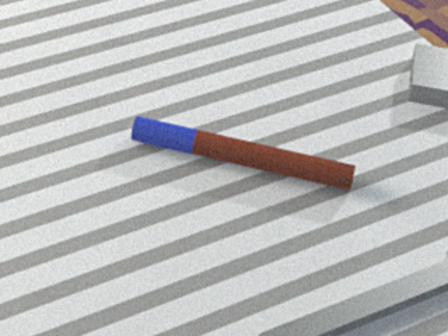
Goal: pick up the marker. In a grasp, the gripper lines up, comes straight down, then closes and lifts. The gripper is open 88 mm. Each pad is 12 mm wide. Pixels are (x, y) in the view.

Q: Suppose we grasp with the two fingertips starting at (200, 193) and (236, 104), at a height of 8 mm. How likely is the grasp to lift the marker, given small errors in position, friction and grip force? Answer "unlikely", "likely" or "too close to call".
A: likely
